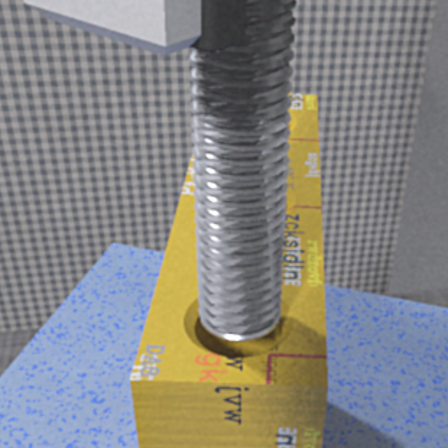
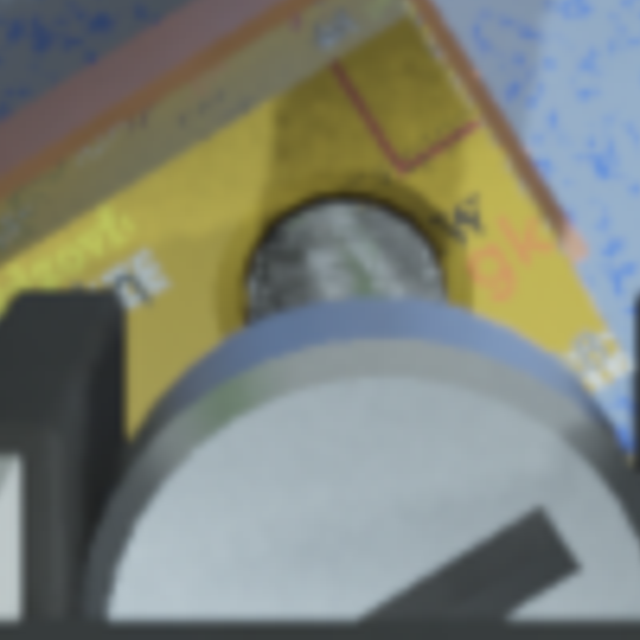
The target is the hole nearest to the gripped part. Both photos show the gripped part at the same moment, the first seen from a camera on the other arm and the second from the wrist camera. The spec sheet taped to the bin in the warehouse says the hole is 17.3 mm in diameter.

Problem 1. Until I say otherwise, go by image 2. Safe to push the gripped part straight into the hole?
Yes. It's lined up and straight, so slide it straight in.
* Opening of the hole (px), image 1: [239, 319]
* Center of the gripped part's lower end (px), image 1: [240, 315]
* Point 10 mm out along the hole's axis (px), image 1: [239, 279]
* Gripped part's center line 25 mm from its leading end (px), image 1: [240, 206]
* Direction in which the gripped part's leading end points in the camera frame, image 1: [-0.07, 0.81, 0.58]
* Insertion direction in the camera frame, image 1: [-0.07, 0.81, 0.58]
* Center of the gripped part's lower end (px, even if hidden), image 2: [345, 297]
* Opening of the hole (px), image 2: [344, 298]
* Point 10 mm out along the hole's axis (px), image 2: [347, 322]
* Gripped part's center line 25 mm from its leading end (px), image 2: [352, 363]
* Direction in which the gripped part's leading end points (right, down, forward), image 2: [-0.03, -0.14, 0.99]
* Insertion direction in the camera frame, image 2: [-0.04, -0.14, 0.99]
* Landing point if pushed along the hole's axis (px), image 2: [345, 294]
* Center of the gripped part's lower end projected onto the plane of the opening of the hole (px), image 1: [240, 320]
